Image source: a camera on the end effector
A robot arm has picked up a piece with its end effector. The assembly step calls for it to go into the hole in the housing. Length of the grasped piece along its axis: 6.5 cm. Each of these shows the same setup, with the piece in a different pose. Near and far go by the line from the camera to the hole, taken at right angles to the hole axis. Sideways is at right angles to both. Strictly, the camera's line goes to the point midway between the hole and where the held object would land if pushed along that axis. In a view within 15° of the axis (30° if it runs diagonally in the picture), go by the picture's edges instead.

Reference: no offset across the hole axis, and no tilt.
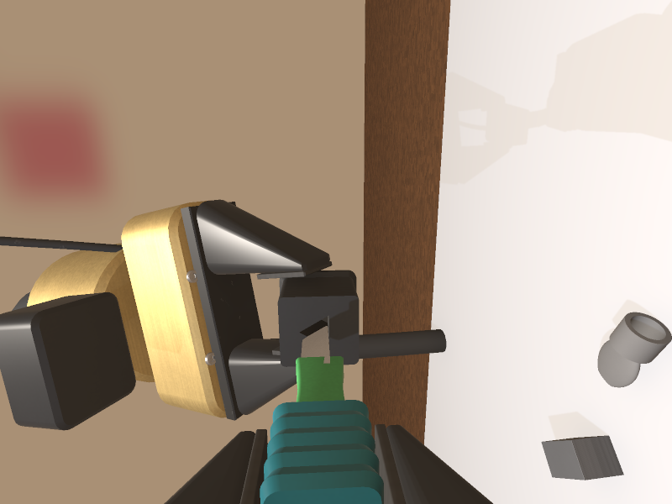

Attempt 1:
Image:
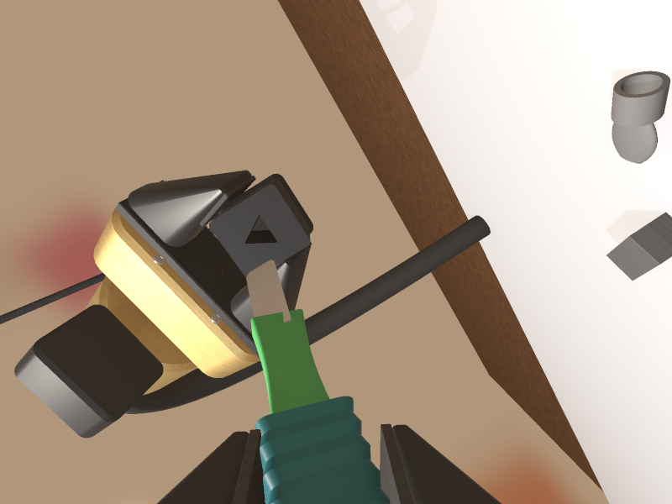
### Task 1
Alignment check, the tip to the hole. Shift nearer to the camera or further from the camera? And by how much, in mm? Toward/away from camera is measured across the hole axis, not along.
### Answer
Nearer, 3.3 mm

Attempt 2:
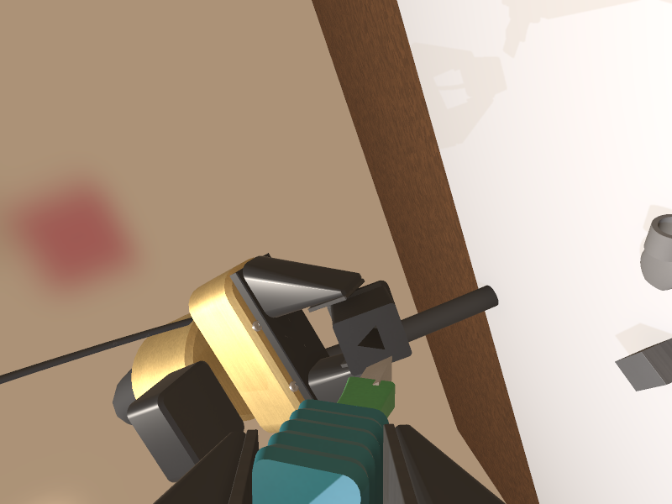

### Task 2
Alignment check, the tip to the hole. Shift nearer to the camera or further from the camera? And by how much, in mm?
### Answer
Further, 5.6 mm

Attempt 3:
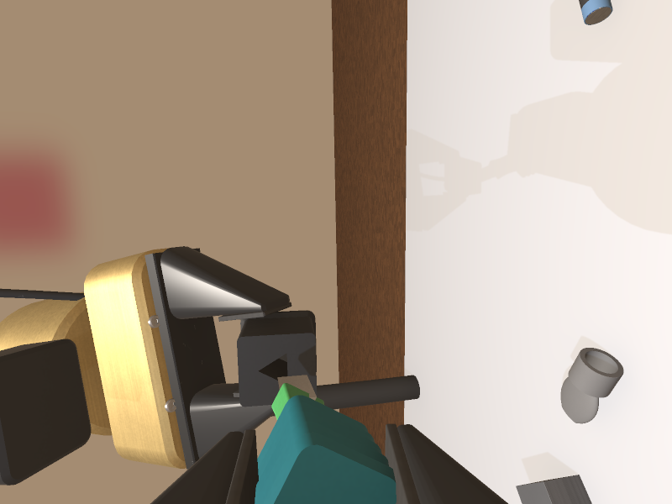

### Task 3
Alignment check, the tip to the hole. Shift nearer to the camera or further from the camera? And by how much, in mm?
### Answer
Nearer, 0.7 mm

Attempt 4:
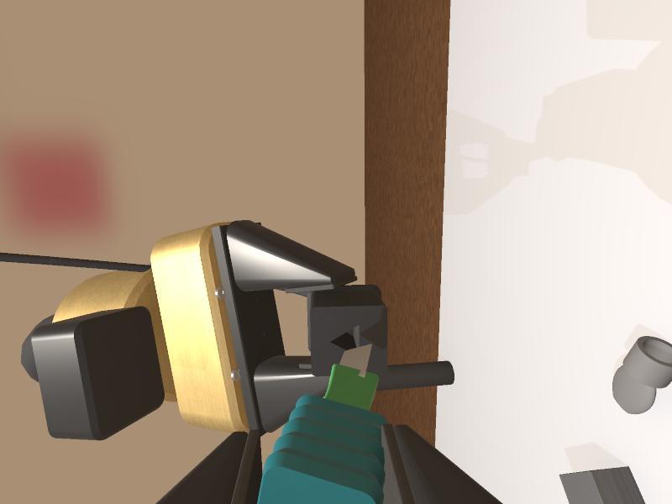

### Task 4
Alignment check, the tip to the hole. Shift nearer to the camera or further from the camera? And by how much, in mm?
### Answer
Nearer, 1.5 mm
